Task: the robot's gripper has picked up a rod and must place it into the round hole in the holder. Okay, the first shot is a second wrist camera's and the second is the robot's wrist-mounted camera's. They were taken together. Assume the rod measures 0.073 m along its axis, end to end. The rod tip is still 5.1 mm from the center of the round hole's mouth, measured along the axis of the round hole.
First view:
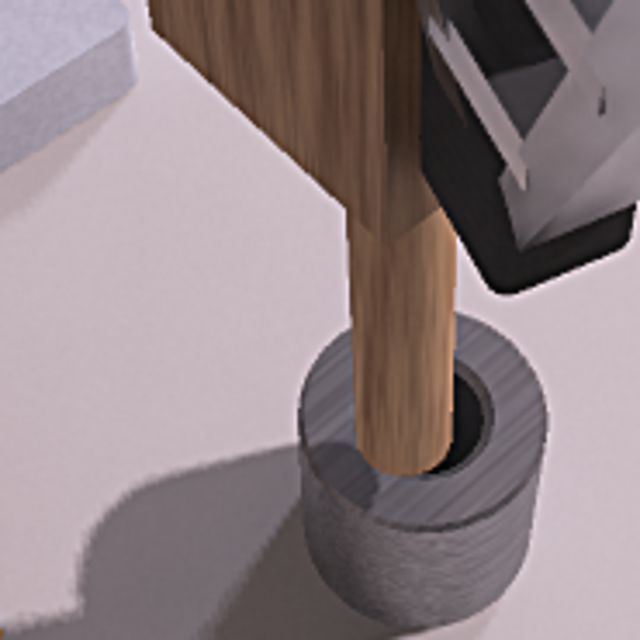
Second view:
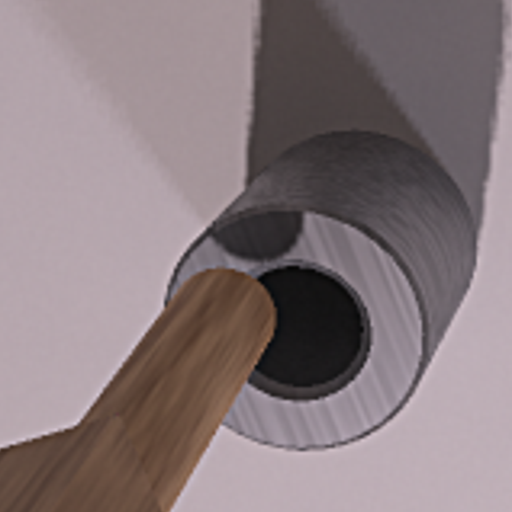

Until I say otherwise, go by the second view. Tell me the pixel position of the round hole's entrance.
(295, 330)
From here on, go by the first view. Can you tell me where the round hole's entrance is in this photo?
(422, 414)
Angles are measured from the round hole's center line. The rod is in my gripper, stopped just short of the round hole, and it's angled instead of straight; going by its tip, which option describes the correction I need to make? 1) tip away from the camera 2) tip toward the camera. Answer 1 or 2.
1
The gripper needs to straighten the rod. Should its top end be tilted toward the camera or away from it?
toward
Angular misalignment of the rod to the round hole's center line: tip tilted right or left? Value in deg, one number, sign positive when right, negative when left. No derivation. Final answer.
1.2
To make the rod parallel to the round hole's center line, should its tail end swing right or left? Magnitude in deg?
right, 1.2°
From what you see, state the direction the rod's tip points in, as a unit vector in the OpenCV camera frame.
[0.05, 0.57, 0.82]
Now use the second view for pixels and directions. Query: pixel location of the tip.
(223, 315)
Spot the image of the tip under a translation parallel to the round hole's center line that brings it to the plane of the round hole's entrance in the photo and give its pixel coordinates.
(246, 288)
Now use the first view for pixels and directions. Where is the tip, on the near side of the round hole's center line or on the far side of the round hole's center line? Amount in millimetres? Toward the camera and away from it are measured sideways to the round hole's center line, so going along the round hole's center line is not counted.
near side, 3.9 mm
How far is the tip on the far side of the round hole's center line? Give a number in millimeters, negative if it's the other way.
-3.9
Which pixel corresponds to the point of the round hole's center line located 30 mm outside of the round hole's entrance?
(434, 182)
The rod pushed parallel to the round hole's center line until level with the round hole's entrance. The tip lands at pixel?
(402, 465)
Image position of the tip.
(403, 433)
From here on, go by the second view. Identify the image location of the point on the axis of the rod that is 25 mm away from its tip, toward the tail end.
(108, 490)
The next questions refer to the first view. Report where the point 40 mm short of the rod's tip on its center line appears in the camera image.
(400, 54)
